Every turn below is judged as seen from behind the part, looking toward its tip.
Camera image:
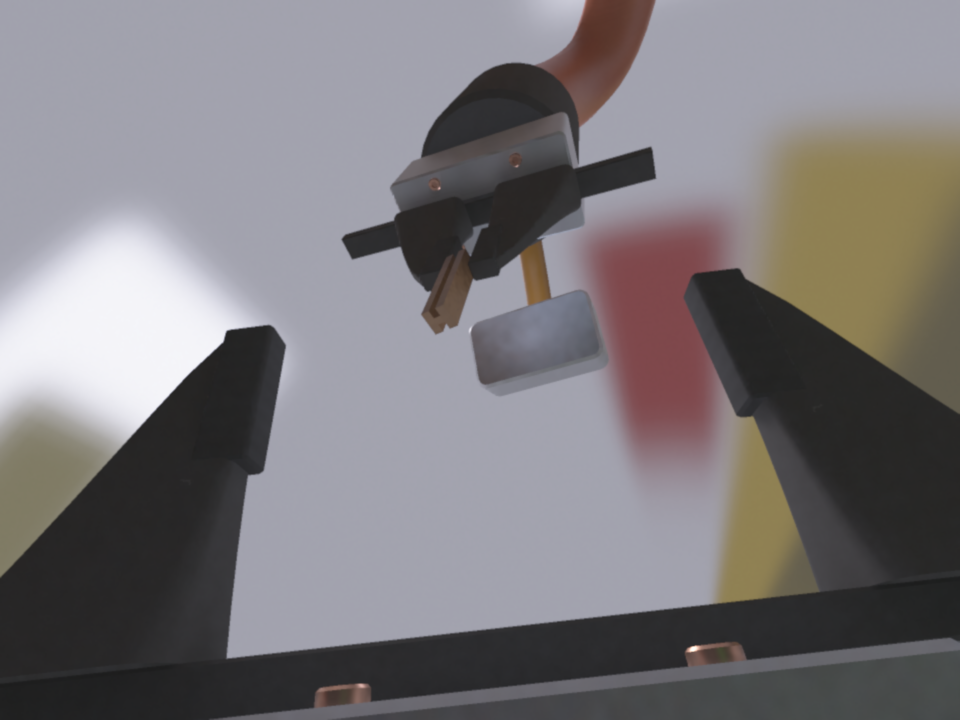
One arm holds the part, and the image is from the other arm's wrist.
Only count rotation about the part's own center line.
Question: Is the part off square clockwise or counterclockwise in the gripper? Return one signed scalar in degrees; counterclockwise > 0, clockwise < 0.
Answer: -11
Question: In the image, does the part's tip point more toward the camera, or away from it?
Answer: toward
